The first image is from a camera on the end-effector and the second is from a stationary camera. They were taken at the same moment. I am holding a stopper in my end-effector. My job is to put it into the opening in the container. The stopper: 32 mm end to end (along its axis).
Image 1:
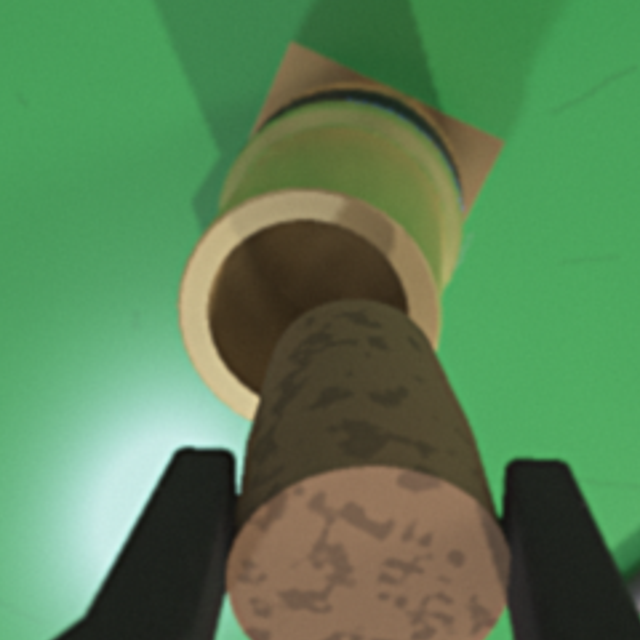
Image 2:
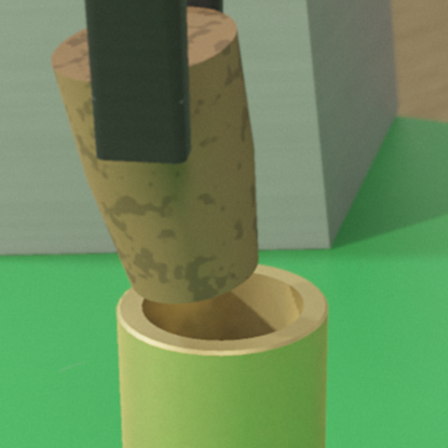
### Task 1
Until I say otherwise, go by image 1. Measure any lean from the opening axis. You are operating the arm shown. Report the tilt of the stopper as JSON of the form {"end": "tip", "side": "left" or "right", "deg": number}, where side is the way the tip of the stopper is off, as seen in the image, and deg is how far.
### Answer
{"end": "tip", "side": "left", "deg": 9}
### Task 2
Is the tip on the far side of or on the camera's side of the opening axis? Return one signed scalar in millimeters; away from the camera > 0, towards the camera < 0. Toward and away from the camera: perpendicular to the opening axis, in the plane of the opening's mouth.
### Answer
1.5
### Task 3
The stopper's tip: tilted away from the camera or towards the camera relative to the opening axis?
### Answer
Towards
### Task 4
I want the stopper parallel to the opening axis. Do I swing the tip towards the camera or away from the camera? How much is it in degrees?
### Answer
Away, 7°
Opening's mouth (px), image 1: (307, 318)
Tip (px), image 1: (353, 372)
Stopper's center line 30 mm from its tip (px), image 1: (368, 567)
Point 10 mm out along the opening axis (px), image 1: (295, 351)
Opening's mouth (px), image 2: (223, 304)
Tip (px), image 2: (194, 268)
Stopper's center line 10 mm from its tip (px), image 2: (179, 201)
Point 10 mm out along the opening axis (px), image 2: (222, 236)
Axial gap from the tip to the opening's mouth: 7.7 mm
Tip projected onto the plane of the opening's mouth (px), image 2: (195, 321)
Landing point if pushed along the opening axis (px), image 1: (359, 345)
